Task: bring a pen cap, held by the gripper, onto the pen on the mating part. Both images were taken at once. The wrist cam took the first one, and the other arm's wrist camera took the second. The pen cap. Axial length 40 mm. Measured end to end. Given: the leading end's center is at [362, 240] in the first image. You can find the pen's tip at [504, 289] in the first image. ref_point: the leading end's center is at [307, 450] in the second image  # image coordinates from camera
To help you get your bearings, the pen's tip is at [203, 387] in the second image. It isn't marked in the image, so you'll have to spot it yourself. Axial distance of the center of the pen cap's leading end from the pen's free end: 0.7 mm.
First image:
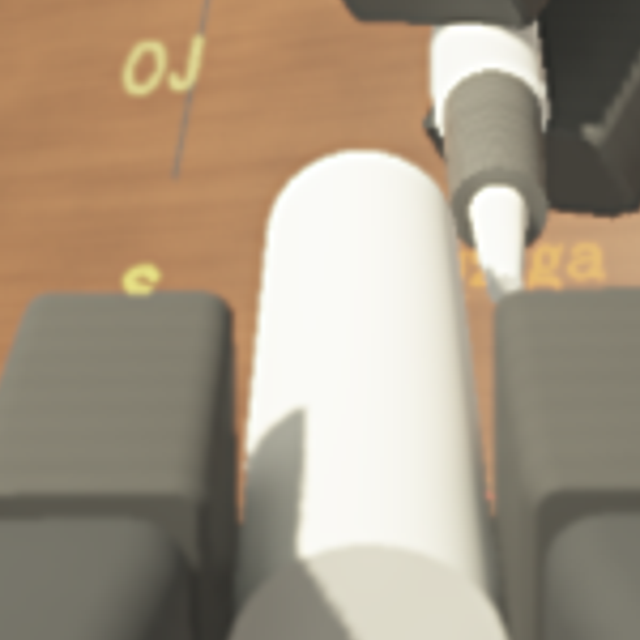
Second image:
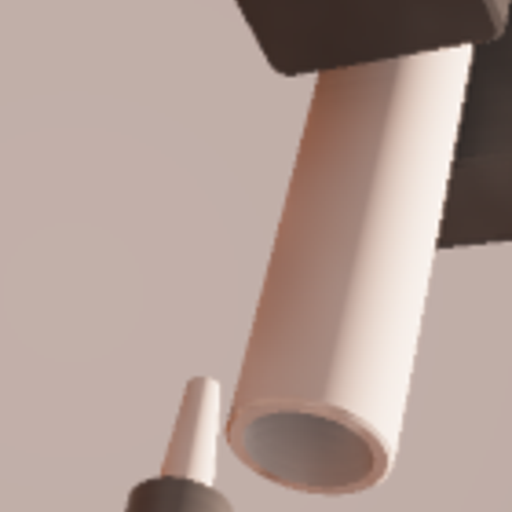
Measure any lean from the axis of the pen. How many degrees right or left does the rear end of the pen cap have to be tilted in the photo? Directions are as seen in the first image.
2.0° left.

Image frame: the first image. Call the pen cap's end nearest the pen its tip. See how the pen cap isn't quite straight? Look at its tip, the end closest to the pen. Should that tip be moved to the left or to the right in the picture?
Right

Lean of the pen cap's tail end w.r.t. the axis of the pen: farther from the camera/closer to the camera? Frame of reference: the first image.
closer

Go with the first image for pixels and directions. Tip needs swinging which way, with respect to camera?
Toward the camera.

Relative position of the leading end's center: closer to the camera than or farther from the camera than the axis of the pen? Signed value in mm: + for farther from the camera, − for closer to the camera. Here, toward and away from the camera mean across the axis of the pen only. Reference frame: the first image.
-4
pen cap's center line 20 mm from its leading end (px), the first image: [364, 411]
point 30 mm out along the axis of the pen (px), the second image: [262, 75]
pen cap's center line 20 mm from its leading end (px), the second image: [359, 221]
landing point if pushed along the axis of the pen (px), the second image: [306, 459]
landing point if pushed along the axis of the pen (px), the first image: [363, 234]

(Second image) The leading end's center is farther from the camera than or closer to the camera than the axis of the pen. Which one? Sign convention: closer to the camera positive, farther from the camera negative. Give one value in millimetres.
-6

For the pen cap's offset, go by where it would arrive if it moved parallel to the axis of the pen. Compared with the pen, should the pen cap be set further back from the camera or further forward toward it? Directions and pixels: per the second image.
Further forward
